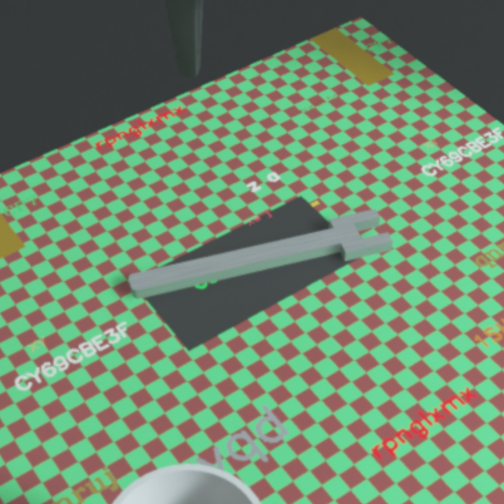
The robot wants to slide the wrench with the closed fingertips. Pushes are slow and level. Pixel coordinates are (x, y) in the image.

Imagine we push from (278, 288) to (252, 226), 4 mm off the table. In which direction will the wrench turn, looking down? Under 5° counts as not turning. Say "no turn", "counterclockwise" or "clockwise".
clockwise
